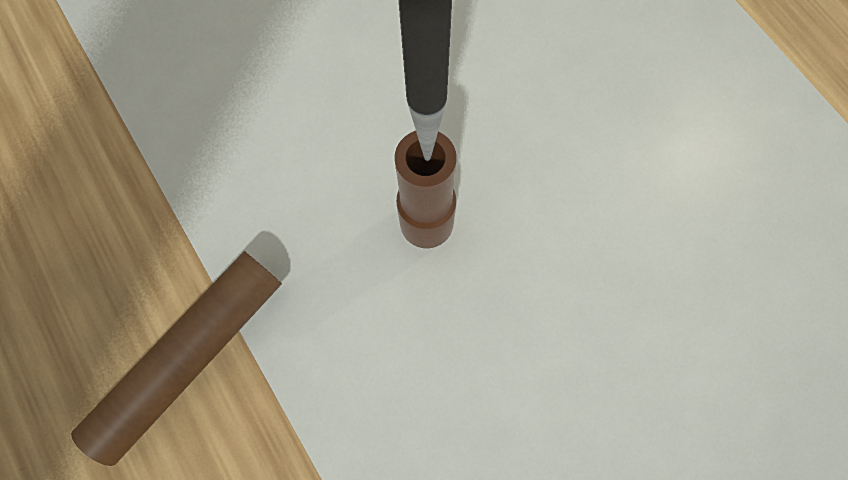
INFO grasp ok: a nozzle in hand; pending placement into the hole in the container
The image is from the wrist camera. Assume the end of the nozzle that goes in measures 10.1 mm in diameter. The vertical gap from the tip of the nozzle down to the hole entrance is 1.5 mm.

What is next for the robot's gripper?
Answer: It's lined up and straight, so slide it straight in.
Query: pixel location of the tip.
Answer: (427, 157)
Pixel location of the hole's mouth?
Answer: (425, 157)
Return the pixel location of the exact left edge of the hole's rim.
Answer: (405, 157)
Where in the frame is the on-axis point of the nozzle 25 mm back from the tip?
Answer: (427, 120)
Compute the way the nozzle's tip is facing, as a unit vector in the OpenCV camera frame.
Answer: [0.01, 0.26, 0.96]
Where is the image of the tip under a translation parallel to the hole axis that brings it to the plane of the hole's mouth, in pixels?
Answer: (427, 159)
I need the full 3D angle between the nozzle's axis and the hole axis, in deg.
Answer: 0
